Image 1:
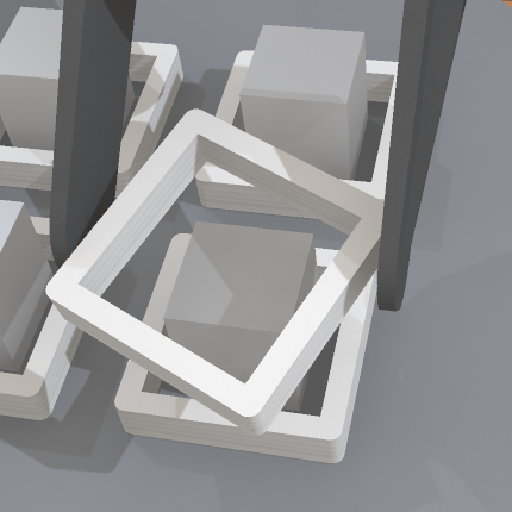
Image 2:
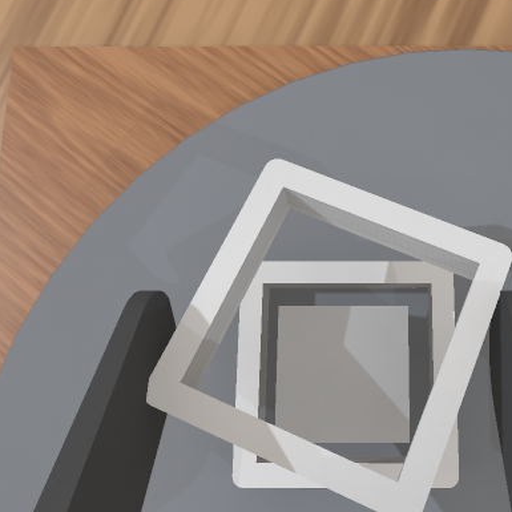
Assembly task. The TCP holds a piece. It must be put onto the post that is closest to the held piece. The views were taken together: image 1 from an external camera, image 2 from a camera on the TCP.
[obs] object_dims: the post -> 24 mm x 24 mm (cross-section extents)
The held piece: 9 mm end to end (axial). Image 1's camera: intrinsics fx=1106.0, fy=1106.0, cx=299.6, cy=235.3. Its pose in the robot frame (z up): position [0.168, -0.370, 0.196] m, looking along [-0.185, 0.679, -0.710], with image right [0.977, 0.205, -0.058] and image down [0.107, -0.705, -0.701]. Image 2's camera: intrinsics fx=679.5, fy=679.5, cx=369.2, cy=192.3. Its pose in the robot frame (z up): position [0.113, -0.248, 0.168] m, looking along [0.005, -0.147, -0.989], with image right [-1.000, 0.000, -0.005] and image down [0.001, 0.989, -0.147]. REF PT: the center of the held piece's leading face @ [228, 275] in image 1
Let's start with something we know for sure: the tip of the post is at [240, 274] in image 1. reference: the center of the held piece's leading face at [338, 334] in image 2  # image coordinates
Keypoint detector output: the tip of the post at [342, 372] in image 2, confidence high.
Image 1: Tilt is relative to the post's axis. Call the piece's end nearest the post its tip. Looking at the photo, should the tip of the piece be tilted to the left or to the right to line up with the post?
To the left.

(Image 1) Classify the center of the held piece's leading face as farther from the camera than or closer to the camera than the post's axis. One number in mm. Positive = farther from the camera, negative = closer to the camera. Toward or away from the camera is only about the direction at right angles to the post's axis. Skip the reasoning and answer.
-6.3

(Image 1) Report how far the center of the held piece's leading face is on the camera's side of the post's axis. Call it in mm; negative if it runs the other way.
+6.3

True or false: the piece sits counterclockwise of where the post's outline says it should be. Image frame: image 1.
False.

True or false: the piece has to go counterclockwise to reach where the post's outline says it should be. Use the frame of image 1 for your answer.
True.

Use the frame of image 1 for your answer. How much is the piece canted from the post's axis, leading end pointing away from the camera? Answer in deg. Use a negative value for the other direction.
+10

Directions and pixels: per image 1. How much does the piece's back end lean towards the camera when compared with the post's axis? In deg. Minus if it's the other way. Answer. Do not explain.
+10

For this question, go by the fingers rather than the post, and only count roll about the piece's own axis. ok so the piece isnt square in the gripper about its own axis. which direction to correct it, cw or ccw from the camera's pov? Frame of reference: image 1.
ccw

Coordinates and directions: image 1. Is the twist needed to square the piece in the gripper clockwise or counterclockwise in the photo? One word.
counterclockwise
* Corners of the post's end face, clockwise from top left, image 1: [196, 221], [313, 233], [288, 333], [163, 318]
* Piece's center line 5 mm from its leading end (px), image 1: [224, 262]
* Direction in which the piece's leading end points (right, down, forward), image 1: [0.11, 0.48, 0.87]
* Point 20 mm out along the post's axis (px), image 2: [337, 376]
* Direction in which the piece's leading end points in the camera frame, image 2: [0.01, 0.42, 0.91]
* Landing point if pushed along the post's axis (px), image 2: [340, 335]
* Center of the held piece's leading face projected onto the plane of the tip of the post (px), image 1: [234, 302]

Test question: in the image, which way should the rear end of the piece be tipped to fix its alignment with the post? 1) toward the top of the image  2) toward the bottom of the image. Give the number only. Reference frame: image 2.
2

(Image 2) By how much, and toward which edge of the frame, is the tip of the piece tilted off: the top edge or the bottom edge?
11° toward the bottom edge

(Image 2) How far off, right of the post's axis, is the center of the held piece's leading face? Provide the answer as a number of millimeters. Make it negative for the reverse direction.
-0.4
